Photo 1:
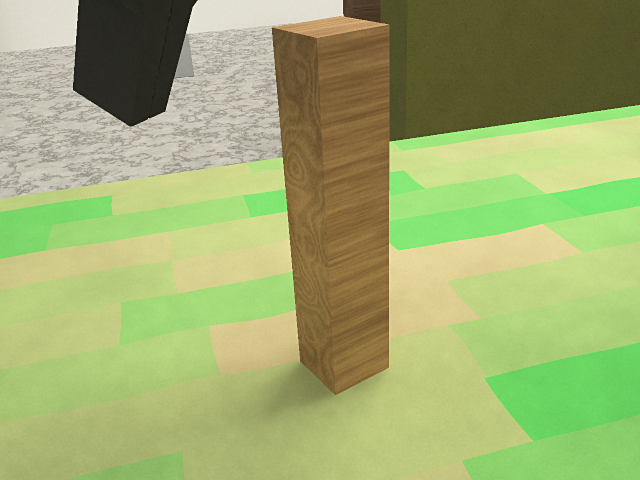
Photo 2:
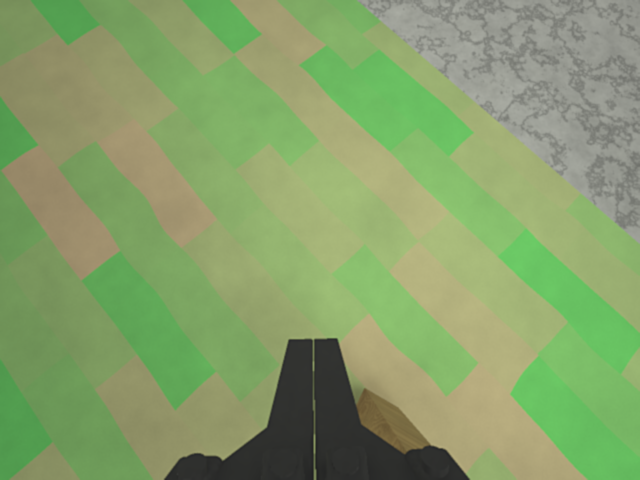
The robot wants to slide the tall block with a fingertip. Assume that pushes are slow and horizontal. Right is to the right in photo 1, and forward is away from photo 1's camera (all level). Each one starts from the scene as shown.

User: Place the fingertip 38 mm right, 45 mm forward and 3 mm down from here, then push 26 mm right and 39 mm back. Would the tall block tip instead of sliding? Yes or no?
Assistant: Yes

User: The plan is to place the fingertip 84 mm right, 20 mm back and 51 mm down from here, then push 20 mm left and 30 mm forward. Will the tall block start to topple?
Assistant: Yes.

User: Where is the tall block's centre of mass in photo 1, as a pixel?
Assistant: (337, 219)

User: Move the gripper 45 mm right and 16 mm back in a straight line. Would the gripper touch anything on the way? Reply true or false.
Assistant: false

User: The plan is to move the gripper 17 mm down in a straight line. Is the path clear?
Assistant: Yes
